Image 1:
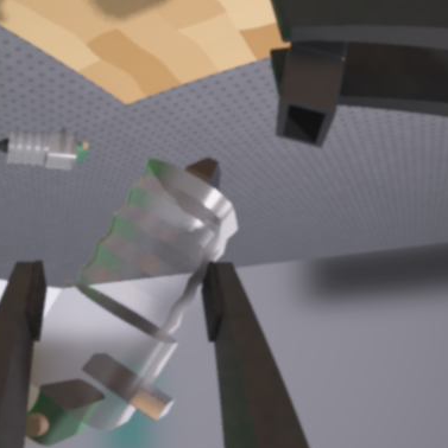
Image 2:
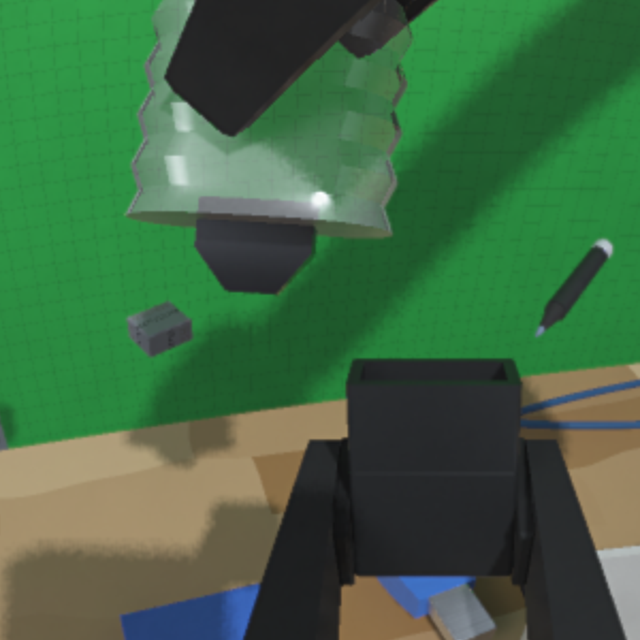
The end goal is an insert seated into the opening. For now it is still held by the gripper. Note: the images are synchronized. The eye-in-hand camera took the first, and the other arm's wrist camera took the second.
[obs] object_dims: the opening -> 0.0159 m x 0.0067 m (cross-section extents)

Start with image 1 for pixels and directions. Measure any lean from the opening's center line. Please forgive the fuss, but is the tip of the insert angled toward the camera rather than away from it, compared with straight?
No
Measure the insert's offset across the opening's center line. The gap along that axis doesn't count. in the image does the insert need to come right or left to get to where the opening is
right
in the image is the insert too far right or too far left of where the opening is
too far left
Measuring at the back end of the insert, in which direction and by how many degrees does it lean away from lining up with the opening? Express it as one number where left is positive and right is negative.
+15°
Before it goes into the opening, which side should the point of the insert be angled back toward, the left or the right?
It should be angled back toward the left.
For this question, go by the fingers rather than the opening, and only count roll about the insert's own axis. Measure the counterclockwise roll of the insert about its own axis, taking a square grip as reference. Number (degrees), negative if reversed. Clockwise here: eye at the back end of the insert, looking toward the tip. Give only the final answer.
20
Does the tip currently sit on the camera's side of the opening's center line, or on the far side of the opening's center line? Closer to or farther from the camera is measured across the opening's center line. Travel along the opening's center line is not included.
far side
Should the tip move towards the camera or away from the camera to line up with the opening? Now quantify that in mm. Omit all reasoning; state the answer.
towards, 25.1 mm
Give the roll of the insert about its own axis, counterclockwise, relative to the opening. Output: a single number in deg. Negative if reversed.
3
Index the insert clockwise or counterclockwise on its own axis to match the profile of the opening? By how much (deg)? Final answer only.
clockwise, 3°
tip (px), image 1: [214, 164]
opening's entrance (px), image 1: [302, 125]
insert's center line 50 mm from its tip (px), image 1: [101, 350]
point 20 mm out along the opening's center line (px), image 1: [277, 232]
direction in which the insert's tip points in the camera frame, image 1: [0.52, -0.85, -0.04]
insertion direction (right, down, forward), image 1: [0.28, -0.96, -0.06]
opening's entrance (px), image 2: [433, 370]
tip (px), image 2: [251, 293]
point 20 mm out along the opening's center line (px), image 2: [434, 189]
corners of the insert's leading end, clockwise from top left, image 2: [225, 291], [275, 294], [278, 295], [228, 291]
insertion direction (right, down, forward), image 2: [0.00, 0.91, 0.42]
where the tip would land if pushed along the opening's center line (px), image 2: [254, 332]
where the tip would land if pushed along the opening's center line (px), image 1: [220, 143]
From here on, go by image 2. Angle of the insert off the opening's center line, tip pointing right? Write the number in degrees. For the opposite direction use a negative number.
-7
